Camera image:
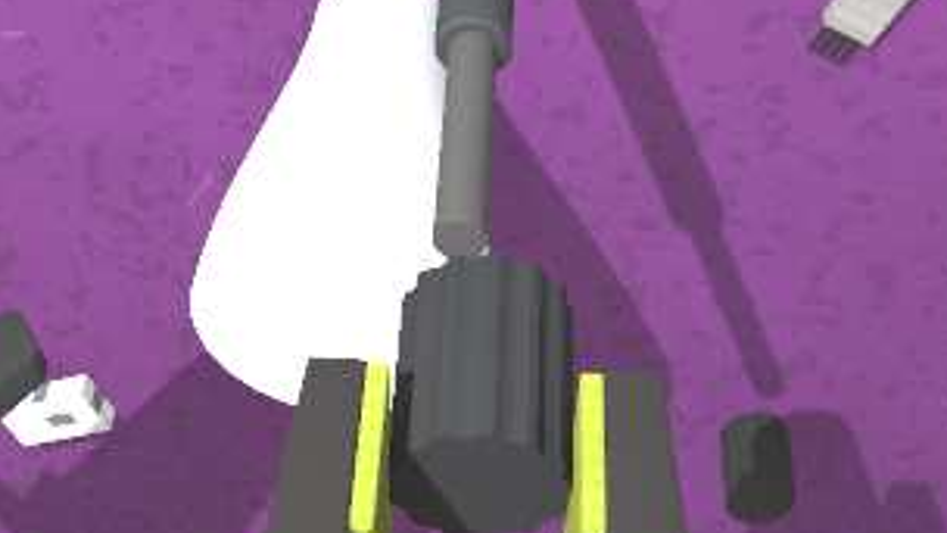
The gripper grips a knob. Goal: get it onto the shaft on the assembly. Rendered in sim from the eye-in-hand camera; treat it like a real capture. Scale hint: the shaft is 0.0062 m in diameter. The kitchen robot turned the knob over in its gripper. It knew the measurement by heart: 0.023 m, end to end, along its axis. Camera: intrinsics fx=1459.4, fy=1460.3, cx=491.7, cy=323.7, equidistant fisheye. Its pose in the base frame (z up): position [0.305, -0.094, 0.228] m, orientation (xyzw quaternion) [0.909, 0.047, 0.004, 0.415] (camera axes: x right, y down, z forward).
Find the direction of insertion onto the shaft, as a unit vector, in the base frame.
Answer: [0.00, 0.00, -1.00]

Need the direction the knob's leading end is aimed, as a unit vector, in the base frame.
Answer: [0.00, 0.00, -1.00]

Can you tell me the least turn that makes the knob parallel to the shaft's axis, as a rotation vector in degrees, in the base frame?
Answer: [0, 0, 0]

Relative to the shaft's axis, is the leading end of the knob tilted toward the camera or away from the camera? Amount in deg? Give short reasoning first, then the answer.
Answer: If it were straight, the knob would be seen about 49° from end-on
It's seen about 49° from end-on
Its tail end leans 49 - 49 = 0°
Final answer: 0°

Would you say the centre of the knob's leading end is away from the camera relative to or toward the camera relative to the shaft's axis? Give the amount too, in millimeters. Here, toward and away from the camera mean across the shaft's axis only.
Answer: 0.4 mm away
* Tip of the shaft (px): [459, 241]
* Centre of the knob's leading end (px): [487, 311]
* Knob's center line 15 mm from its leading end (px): [482, 422]
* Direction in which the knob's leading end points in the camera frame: [0.03, -0.75, 0.66]
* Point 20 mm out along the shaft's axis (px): [450, 381]
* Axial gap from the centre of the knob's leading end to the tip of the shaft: 9.8 mm
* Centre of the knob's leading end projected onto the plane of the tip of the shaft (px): [490, 245]
